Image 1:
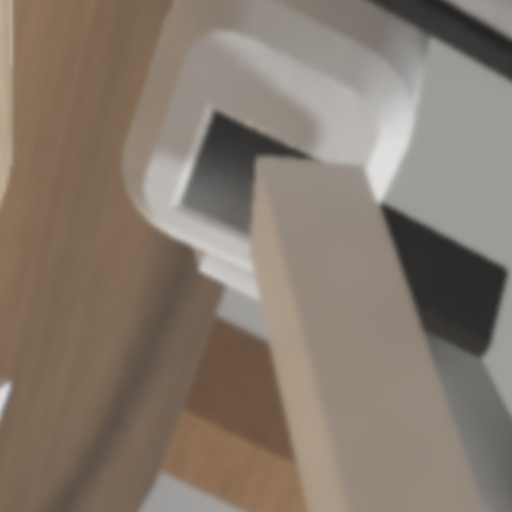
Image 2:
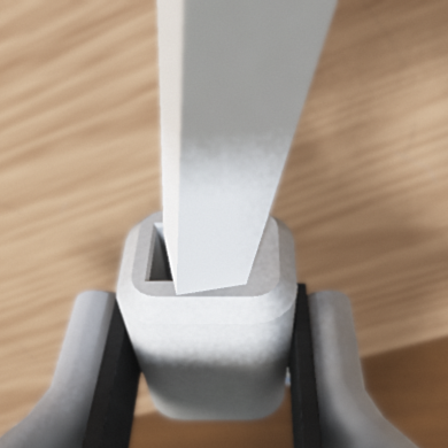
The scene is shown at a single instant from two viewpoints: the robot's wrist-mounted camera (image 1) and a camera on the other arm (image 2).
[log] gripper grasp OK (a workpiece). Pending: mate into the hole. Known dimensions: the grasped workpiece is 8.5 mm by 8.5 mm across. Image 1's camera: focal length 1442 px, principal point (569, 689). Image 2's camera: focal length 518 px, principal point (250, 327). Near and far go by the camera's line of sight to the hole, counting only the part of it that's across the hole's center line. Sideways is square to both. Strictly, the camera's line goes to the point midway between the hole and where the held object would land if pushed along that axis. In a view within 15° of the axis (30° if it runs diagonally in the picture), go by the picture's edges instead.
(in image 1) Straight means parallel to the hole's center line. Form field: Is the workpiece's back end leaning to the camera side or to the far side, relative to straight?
The back end leans 7.1° to the camera side.

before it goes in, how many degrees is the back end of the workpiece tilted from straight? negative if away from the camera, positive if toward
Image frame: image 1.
+7.1°

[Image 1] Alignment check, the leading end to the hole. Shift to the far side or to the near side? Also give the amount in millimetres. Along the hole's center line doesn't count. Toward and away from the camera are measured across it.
far side, 2.1 mm

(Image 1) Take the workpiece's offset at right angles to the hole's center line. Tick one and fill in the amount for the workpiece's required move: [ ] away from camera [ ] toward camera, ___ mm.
Away from camera, 2.1 mm

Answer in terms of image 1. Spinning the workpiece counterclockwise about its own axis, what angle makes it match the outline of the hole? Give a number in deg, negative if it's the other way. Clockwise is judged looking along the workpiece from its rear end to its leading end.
-14.5

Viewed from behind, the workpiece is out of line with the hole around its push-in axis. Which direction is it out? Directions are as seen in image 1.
Counterclockwise

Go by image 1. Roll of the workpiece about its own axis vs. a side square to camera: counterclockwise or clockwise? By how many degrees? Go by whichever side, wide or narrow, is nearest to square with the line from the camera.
clockwise, 20.1°

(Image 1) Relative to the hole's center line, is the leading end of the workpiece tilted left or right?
left

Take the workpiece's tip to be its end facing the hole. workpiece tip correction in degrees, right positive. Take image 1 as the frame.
15.7
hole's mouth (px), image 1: (250, 186)
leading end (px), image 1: (305, 207)
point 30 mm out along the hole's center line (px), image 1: (173, 419)
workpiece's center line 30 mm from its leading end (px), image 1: (371, 439)
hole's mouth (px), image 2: (189, 250)
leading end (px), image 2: (204, 259)
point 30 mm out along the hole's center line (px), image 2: (154, 3)
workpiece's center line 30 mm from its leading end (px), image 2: (230, 57)
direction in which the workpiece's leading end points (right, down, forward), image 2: [-0.14, 0.34, 0.93]
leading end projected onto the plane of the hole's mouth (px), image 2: (206, 276)
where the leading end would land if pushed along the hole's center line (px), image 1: (311, 186)

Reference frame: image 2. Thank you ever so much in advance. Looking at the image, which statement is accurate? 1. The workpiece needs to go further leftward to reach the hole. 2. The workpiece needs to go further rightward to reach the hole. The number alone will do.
1
